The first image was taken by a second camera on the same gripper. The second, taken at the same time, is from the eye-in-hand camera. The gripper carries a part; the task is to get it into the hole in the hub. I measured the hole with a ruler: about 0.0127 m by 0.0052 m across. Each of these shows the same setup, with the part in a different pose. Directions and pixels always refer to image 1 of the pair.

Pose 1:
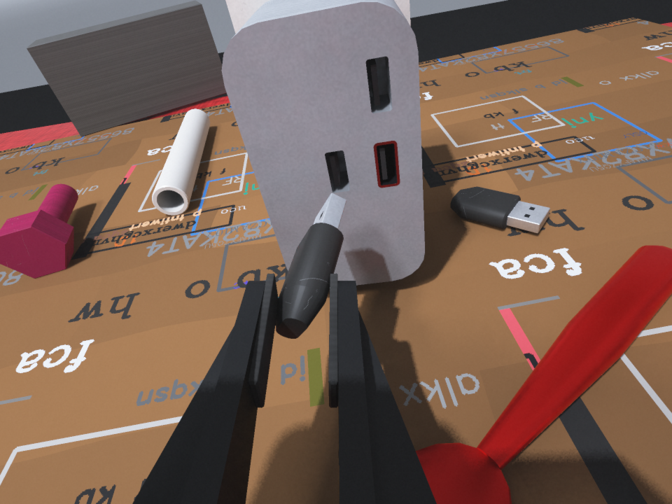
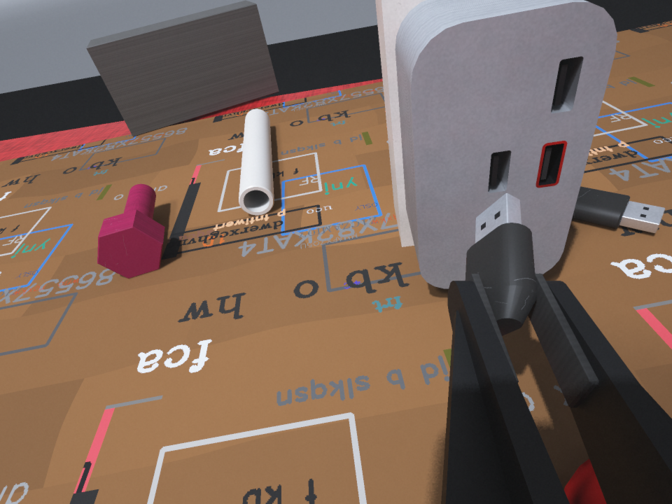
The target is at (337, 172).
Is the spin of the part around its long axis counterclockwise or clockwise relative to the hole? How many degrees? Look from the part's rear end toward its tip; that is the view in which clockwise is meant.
35° clockwise
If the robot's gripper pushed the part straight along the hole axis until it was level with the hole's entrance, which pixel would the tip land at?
(331, 190)
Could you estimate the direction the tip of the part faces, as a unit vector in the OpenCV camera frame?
[0.23, -0.78, 0.58]

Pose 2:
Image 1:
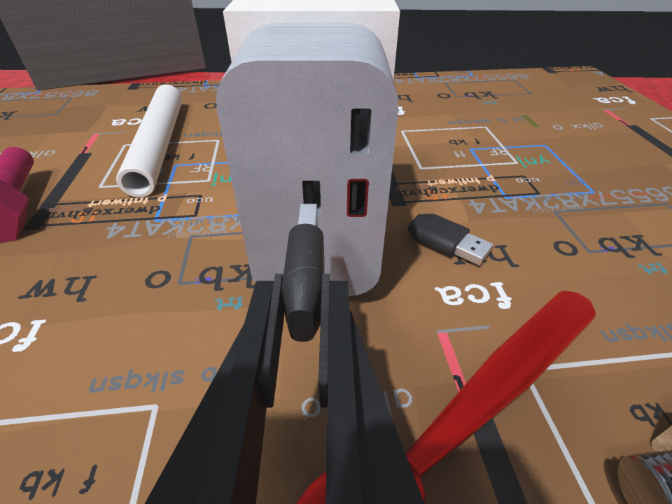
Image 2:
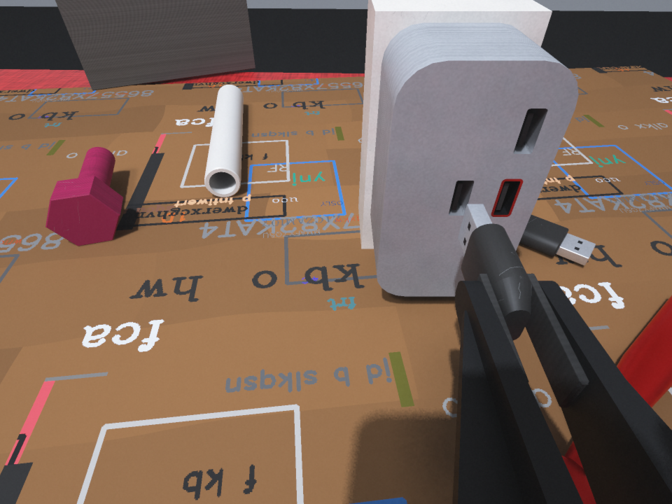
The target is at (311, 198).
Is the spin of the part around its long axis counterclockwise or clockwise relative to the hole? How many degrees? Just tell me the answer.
0°
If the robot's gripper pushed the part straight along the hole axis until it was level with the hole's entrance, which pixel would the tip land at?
(311, 197)
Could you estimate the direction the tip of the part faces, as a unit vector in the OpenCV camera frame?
[0.00, -0.68, 0.74]
